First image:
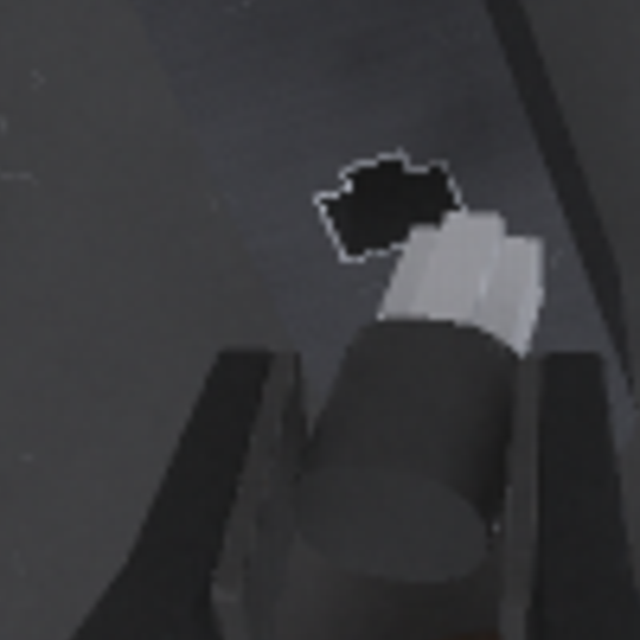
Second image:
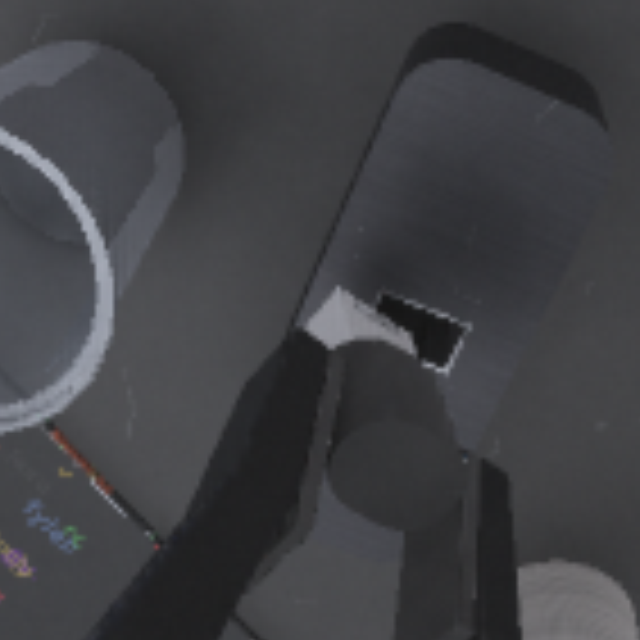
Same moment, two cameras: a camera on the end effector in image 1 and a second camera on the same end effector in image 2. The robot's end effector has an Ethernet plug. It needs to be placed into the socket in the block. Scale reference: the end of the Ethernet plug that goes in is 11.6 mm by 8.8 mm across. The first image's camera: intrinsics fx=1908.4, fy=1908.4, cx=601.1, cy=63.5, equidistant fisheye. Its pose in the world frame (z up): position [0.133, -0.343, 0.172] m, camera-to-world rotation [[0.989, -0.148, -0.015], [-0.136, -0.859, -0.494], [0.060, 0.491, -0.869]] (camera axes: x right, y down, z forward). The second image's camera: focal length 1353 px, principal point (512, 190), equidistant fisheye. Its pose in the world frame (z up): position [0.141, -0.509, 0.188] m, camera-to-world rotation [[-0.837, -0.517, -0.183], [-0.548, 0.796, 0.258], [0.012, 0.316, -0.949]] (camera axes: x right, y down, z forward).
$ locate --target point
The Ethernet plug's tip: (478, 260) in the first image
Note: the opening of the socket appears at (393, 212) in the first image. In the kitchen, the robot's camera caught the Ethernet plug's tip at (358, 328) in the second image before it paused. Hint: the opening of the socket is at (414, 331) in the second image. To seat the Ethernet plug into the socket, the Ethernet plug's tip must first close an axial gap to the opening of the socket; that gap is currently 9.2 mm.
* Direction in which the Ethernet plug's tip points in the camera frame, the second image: [-0.23, -0.39, 0.89]
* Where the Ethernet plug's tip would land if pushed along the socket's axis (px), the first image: (478, 203)

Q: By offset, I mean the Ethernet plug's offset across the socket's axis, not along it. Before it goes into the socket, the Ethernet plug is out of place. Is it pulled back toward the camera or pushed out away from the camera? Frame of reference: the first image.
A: Pulled back

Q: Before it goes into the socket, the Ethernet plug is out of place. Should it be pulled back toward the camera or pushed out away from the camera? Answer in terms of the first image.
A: Pushed out
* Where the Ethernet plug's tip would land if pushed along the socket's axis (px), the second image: (364, 299)

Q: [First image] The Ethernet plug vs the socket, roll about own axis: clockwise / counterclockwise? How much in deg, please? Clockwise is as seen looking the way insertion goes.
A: Clockwise, 17°

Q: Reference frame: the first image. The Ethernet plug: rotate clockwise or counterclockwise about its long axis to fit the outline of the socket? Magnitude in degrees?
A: Counterclockwise, 17°

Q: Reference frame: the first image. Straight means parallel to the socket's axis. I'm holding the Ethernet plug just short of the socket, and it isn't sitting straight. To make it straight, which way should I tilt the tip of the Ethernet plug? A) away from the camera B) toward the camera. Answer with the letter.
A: A

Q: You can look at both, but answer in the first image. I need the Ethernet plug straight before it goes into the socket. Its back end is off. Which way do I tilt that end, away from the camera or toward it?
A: Toward the camera.
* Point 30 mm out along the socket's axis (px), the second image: (399, 440)
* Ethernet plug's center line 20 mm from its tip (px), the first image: (425, 413)

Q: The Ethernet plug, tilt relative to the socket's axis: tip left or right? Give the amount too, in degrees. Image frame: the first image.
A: Right, 13°
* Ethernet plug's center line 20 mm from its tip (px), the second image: (381, 412)

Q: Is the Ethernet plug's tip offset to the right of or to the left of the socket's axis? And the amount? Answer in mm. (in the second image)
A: Left, 7.3 mm

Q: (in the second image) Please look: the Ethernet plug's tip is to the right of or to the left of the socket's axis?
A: Left
